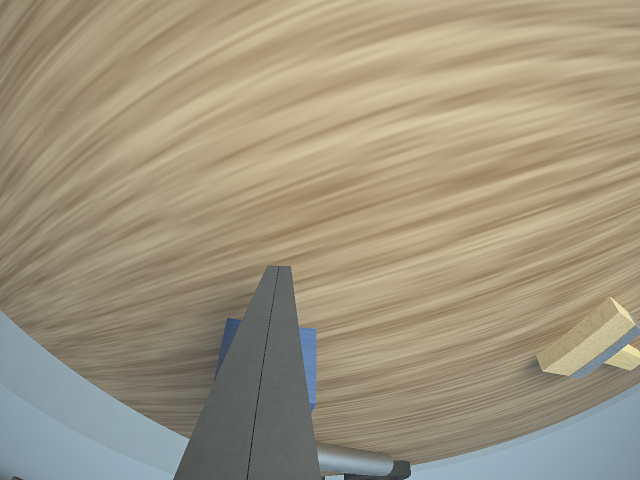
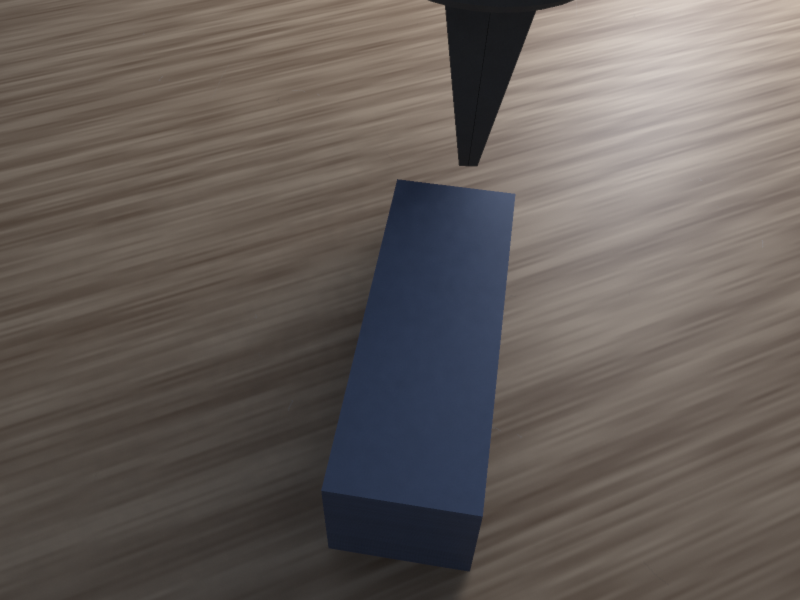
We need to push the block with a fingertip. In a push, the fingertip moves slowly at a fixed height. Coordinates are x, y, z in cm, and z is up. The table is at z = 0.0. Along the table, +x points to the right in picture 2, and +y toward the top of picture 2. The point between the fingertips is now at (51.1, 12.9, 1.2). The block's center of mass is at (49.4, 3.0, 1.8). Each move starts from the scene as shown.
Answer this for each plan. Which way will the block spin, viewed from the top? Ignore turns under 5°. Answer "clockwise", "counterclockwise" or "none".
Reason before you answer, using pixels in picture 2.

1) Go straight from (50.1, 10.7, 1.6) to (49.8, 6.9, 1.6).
Center of mass: (429, 355)
Path: (443, 188) to (437, 265)
The line of the push goes through the center of mass.
That leaves almost no lever to turn it.
Answer: none

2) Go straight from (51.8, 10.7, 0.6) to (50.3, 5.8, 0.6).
Center of mass: (429, 355)
Path: (485, 208) to (451, 309)
The line of the push goes through the center of mass.
That leaves almost no lever to turn it.
Answer: none

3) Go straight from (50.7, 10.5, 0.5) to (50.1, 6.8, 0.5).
Center of mass: (429, 355)
Path: (456, 215) to (443, 289)
The line of the push goes through the center of mass.
That leaves almost no lever to turn it.
Answer: none
